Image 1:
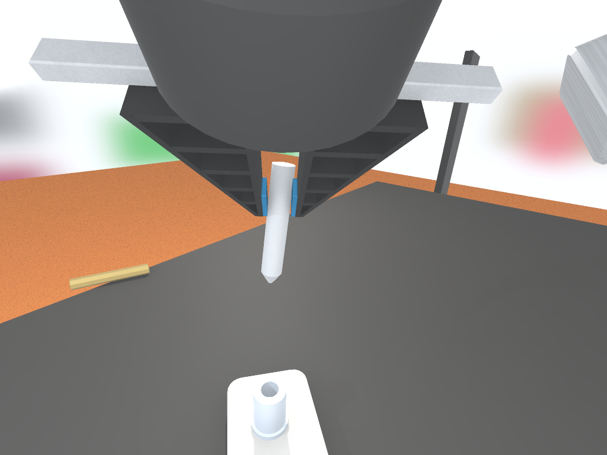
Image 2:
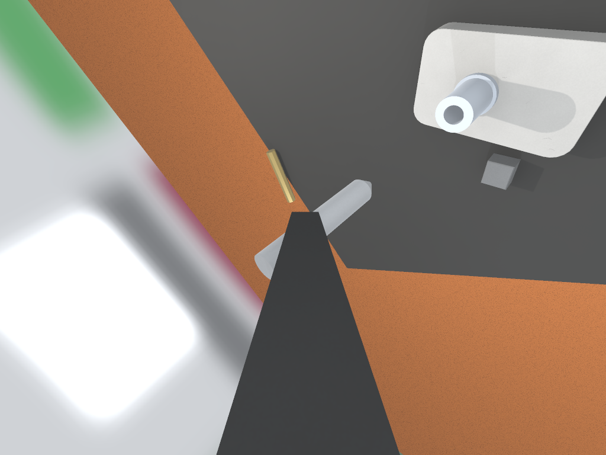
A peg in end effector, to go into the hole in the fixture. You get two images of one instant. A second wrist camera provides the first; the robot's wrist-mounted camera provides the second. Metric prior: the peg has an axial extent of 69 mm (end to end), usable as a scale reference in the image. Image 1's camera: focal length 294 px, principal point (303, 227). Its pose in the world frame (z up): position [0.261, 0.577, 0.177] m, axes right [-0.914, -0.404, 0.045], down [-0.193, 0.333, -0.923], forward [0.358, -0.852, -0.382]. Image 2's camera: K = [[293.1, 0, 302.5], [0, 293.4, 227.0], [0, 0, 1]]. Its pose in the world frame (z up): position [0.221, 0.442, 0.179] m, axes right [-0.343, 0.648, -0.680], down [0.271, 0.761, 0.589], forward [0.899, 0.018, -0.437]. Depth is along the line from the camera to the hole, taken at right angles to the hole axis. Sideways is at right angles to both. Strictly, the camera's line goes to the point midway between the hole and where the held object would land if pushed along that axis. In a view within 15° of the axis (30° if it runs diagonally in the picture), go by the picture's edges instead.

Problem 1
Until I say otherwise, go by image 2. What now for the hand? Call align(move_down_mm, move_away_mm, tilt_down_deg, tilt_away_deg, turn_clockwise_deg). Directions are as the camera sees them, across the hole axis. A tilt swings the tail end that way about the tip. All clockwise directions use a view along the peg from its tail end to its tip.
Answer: align(3.3, -1.4, 2, 5, 0)
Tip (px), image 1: (270, 281)
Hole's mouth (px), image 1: (269, 389)
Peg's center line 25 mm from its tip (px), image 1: (274, 243)
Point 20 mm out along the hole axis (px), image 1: (269, 367)
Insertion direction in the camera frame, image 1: [-0.05, 0.92, 0.38]
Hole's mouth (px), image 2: (453, 115)
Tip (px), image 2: (369, 184)
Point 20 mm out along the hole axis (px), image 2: (437, 129)
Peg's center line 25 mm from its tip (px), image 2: (337, 209)
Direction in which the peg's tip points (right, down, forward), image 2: [0.68, -0.53, 0.51]
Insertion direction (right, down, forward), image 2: [0.68, -0.59, 0.44]
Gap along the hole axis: 84 mm
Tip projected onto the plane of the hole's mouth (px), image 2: (447, 112)
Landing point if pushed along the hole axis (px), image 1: (270, 384)
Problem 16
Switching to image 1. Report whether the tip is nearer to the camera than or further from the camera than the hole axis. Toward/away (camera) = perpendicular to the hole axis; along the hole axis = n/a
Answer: Further
